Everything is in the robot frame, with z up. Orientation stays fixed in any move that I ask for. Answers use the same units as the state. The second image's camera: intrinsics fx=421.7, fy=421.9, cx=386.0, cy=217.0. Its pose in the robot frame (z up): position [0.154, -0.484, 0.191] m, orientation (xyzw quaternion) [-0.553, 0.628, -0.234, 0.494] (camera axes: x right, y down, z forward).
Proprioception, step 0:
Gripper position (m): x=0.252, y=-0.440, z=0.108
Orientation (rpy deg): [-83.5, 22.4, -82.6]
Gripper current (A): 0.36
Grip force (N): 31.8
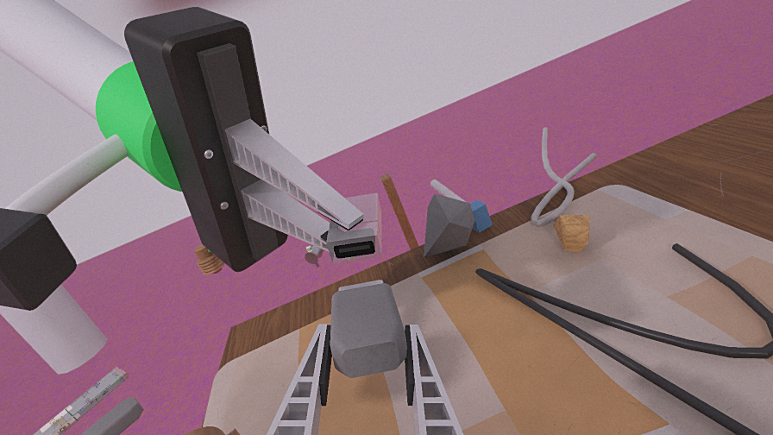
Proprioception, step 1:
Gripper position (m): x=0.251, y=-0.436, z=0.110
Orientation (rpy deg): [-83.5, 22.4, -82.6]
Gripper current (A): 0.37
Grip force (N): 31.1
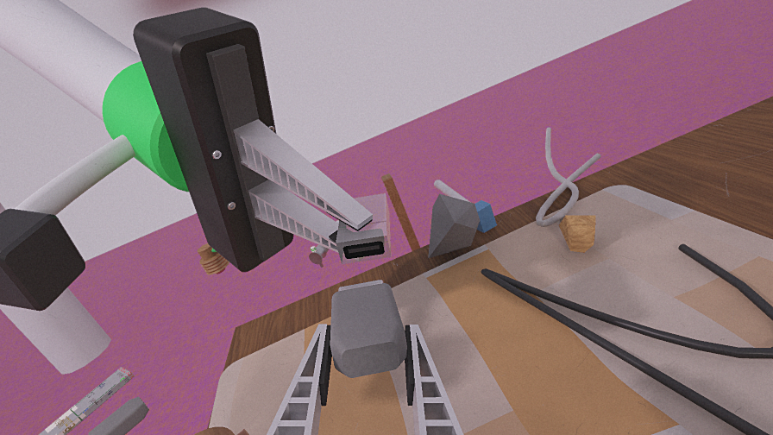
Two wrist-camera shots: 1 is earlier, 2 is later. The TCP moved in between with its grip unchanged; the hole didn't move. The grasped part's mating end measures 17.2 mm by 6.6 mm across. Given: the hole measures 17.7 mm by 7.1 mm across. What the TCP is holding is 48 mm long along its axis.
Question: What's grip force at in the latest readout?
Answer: 31.1 N
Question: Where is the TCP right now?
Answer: x=0.251, y=-0.436, z=0.110
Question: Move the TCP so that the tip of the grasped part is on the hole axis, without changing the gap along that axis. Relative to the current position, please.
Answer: x=0.000, y=0.001, z=-0.002
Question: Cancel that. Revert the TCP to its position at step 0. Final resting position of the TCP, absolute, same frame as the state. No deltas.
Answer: x=0.252, y=-0.440, z=0.108
